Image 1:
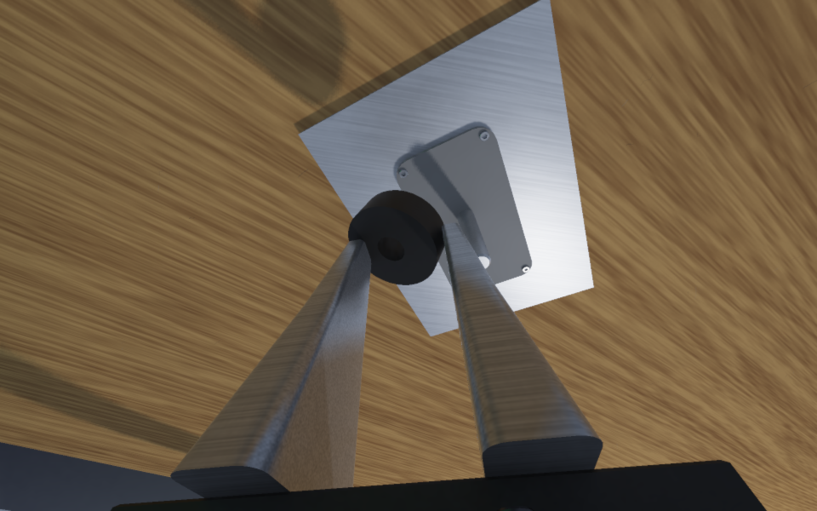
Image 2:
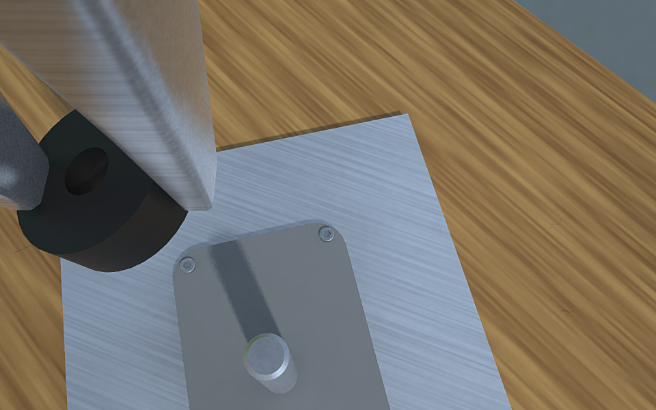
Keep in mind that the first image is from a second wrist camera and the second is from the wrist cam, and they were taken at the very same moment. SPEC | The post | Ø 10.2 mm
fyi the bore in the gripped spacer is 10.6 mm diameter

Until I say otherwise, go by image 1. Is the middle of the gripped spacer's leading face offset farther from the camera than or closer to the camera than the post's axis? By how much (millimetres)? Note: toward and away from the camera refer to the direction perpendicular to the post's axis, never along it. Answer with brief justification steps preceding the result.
Leading end at (403,230), post at (480,263)
Gap along the axis ≈ 12.4 mm
Pushed straight on, it lands at (403,215)
Its miss has a component of 60.5 px closer to the camera
Scale that way ≈ 1.84 px/mm
Offset = 60.5 / 1.84 = 32.9 mm
So: 32.9 mm closer
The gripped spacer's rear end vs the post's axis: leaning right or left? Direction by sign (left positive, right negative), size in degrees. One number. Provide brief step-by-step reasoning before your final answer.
Leading end at (403,230)
10 mm back along its center line: (393,244)
If it were straight, that would be at (402,244)
The difference has a component of 9.1 px left
At about 2.68 px/mm, that's 9.1 / 2.68 = 3.4 mm
Its rear end leans asin(3.4 / 10) = 20° that way, so its leading end points right
So: +20
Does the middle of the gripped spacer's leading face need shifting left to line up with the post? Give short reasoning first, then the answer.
Leading end at (403,230), post at (480,263)
Gap along the axis ≈ 12.4 mm
Pushed straight on, it lands at (403,215)
Its miss has a component of 67.3 px left
Scale that way ≈ 2.22 px/mm
Offset = 67.3 / 2.22 = 30.3 mm
So: No
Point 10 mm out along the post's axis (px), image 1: (485,276)
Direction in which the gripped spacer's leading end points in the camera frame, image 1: [0.34, -0.59, 0.73]
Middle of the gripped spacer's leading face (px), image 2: (128,196)
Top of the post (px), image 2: (265,355)
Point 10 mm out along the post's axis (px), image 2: (261,349)
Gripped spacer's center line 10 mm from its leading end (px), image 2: (96,176)
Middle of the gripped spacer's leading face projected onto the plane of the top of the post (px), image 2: (145,216)
